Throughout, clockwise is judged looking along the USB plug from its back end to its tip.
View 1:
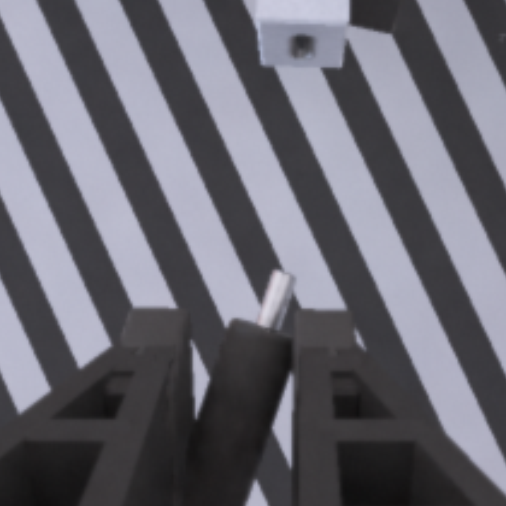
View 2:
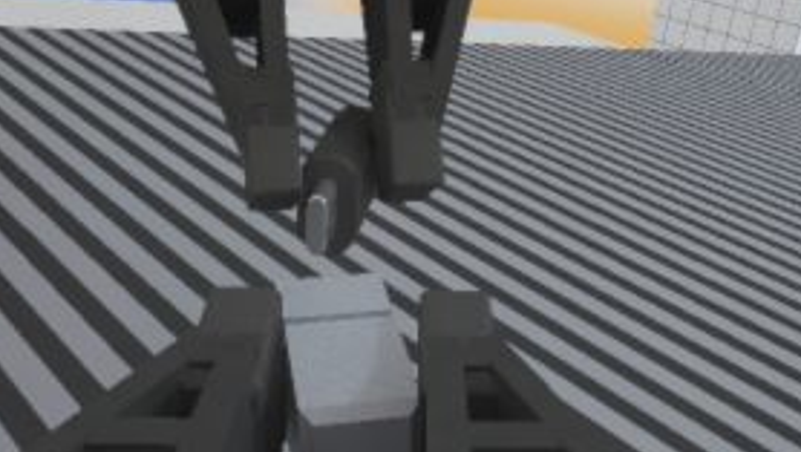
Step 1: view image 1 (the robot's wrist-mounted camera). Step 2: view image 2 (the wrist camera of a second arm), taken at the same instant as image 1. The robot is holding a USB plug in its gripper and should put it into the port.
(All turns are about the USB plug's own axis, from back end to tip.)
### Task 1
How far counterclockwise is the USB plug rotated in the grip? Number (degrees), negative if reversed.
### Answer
4
